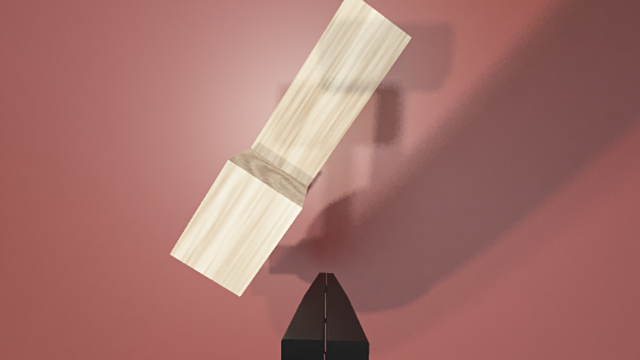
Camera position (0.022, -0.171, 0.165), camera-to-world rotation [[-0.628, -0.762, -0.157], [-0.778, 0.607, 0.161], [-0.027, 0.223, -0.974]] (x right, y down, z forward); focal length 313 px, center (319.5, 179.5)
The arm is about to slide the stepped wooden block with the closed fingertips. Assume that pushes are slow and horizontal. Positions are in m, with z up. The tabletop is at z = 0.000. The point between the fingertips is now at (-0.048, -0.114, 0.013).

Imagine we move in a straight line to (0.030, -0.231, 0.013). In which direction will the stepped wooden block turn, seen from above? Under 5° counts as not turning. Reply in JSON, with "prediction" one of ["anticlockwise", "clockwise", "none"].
{"prediction": "none"}
